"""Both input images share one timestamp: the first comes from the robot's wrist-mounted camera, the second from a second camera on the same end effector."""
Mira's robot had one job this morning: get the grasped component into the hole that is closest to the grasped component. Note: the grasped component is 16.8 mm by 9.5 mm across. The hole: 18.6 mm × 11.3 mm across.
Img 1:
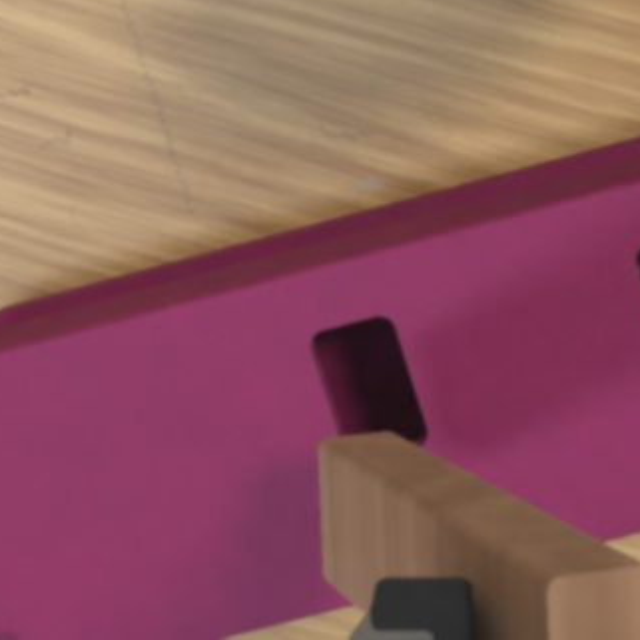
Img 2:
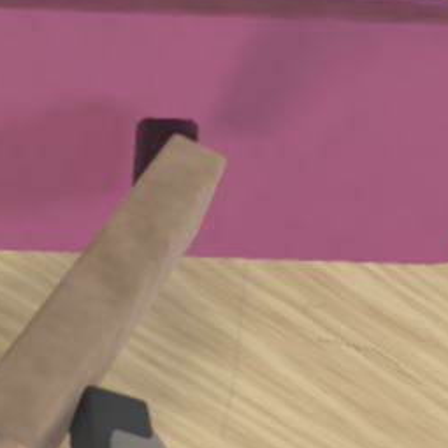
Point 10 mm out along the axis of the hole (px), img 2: (170, 189)
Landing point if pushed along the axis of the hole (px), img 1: (379, 431)
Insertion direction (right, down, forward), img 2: [0.00, -0.28, 0.96]
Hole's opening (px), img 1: (369, 389)
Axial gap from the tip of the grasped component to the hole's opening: 0.0223 m
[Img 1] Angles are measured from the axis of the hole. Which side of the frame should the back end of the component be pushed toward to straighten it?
Left
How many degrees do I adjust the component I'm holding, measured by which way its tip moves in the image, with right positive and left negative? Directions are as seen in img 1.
17°
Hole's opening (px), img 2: (164, 167)
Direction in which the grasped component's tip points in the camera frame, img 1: [-0.36, 0.02, 0.93]
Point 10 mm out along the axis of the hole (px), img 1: (360, 420)
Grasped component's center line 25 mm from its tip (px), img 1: (423, 550)
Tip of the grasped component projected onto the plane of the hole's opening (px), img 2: (168, 136)
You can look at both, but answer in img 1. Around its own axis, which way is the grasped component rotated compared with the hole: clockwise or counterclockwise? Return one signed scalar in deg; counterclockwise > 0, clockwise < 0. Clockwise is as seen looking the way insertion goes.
-16
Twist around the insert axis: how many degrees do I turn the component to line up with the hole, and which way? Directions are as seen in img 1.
16°, counterclockwise
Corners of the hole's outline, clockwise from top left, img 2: (136, 117), (200, 119), (192, 215), (130, 213)
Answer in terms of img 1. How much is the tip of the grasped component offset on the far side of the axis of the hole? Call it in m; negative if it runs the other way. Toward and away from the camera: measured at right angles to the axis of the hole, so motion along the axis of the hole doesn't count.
0.0052
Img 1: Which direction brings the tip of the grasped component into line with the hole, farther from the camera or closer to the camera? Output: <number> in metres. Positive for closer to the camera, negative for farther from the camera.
0.0052
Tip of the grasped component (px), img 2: (183, 186)
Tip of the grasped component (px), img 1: (360, 506)
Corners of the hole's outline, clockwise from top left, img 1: (305, 334), (390, 312), (432, 444), (348, 465)
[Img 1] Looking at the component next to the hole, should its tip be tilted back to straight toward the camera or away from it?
Its tip should be tilted back toward the camera.
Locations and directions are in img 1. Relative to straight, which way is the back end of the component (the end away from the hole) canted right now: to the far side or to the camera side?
Camera side
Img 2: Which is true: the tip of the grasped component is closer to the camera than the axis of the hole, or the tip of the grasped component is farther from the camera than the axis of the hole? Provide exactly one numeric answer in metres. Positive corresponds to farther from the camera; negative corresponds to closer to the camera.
-0.0054
